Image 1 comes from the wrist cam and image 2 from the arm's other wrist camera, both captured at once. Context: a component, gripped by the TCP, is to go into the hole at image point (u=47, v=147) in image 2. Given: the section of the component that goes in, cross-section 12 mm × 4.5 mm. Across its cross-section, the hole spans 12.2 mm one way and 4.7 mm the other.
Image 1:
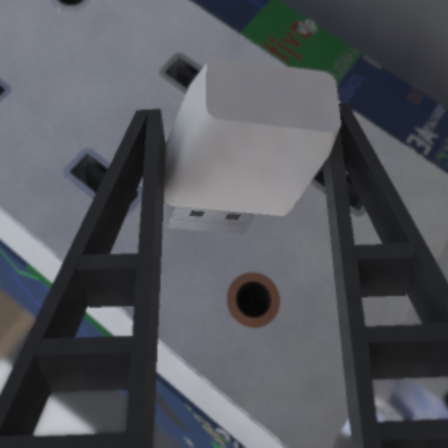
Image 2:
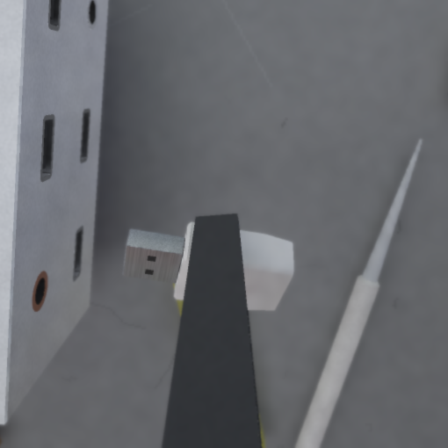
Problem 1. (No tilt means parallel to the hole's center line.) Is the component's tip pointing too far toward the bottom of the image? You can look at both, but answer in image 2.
No
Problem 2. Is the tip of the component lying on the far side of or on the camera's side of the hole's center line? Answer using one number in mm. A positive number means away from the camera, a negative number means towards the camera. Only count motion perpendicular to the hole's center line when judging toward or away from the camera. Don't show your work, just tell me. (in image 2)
4.3
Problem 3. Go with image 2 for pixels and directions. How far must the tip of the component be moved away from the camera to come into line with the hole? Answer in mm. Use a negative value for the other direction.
-4.3
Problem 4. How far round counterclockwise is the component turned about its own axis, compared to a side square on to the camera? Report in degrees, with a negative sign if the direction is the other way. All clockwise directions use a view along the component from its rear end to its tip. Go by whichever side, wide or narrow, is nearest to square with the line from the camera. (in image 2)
-33
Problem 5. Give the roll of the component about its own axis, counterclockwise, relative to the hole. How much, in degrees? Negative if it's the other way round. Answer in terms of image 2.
37
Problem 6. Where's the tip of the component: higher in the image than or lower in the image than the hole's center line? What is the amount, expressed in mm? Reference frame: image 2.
Lower, 20.6 mm
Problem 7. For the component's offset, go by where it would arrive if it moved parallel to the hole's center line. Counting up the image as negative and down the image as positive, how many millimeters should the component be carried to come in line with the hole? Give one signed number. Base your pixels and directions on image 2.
-20.6 mm
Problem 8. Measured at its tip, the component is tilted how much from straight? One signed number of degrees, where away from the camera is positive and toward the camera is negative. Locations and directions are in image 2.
-8°
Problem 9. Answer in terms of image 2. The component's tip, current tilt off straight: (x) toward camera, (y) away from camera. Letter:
x
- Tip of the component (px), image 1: (205,217)
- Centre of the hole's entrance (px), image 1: (104,182)
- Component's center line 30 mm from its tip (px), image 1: (261,115)
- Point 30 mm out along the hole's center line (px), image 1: (103,95)
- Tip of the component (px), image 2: (125,252)
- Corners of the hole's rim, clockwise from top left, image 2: (44,120), (53,118), (50,173), (41,177)
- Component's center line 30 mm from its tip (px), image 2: (260,273)
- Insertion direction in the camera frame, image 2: [-1.00, -0.09, 0.03]
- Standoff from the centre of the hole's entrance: 18.6 mm
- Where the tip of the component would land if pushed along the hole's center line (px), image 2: (41,244)
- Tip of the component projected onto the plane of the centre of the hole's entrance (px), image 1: (196,262)
